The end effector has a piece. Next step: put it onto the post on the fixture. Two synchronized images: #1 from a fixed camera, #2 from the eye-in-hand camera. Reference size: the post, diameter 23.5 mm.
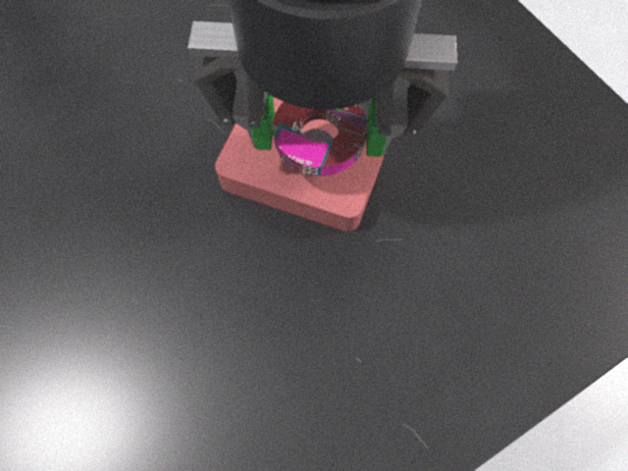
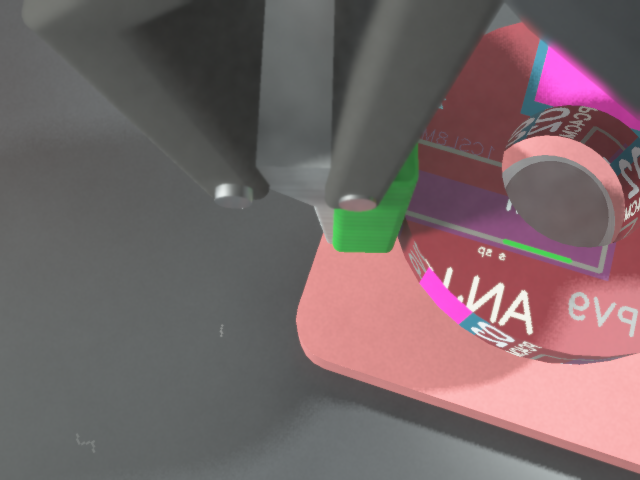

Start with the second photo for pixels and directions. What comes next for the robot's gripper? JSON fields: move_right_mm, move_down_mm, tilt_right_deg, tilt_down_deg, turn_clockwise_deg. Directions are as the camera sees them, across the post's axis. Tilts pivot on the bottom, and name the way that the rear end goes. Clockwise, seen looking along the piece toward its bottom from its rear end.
{"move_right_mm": 2.3, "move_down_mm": 0.0, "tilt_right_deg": 0, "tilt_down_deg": 1, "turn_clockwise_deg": 0}
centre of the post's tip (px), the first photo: (316, 142)
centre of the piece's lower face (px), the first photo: (319, 136)
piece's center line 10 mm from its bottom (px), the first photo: (320, 126)
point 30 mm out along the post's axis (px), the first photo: (316, 112)
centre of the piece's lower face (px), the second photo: (554, 198)
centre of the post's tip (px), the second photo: (555, 210)
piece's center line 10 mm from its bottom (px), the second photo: (576, 176)
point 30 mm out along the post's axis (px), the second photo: (628, 143)
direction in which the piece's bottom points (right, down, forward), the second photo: [0.01, 0.29, 0.96]
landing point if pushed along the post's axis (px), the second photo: (542, 210)
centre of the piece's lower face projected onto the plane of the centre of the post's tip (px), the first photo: (319, 142)
